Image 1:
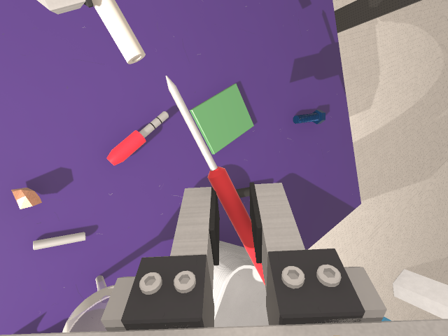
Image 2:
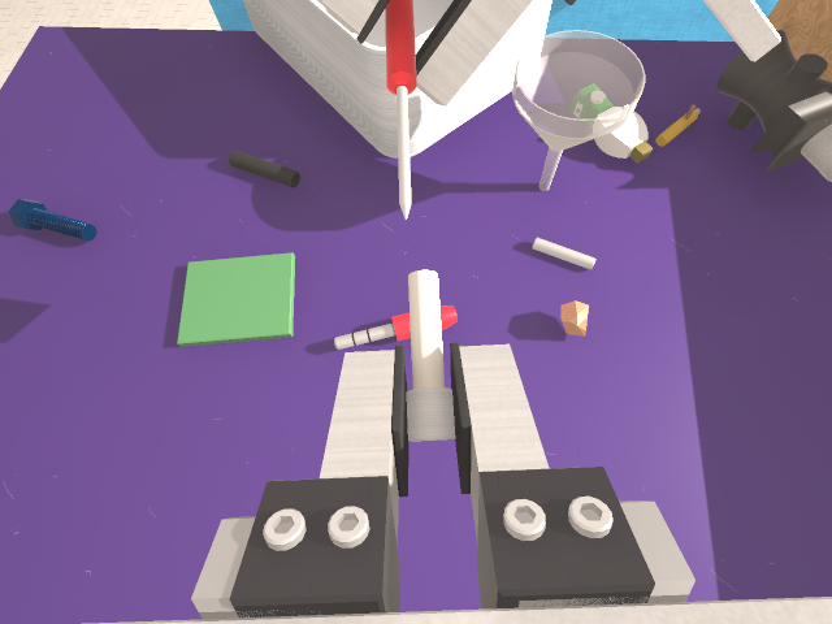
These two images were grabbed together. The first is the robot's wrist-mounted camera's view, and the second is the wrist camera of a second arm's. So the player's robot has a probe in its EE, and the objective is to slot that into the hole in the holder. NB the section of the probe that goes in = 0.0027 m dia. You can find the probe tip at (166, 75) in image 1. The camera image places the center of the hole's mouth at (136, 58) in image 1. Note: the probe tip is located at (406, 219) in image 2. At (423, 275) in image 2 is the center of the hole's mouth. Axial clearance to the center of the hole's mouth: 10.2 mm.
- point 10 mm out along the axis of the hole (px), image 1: (152, 86)
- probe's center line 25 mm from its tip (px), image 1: (200, 143)
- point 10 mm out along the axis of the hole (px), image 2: (420, 235)
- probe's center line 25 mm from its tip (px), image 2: (403, 126)
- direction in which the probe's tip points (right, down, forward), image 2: [0.03, 0.94, -0.33]
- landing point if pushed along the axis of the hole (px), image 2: (408, 263)
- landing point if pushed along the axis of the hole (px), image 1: (149, 45)

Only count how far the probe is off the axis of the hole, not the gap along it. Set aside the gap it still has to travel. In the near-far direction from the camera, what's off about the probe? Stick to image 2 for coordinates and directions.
It's too near the camera.

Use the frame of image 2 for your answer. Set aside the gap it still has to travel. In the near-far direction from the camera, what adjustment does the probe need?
Move it farther from the camera.

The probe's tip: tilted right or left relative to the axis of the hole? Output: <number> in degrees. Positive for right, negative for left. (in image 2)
-1

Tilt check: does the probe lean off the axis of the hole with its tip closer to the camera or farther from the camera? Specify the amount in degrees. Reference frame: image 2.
4 degrees closer

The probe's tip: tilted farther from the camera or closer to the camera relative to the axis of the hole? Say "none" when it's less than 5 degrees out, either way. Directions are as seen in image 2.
none

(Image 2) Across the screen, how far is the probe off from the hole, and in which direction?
3 mm to the left
